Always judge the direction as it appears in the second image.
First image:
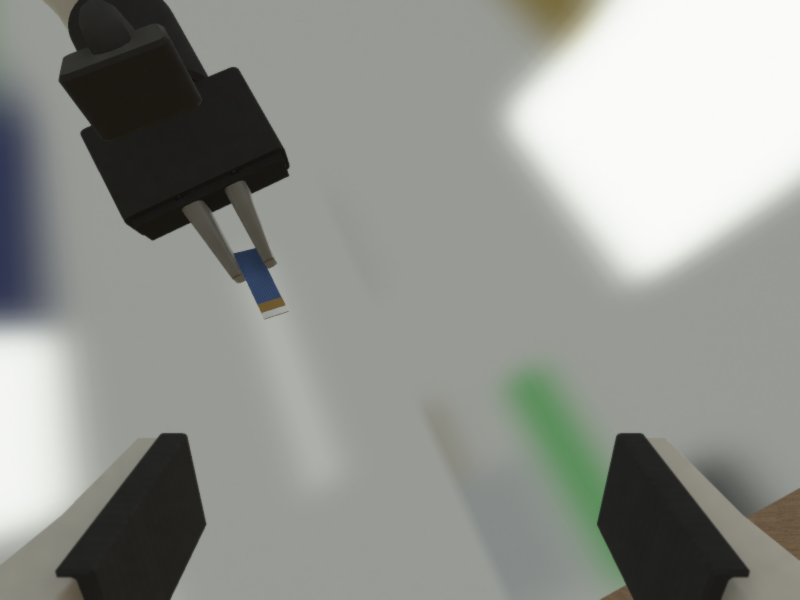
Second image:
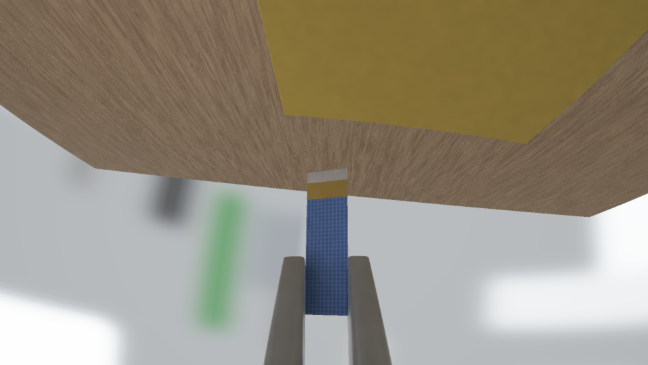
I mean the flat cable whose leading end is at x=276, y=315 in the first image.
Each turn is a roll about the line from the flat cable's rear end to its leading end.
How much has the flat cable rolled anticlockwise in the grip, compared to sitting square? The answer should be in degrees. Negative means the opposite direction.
20
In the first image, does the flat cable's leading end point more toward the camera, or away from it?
Toward
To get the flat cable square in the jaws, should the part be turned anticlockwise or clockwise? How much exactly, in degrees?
20 deg clockwise
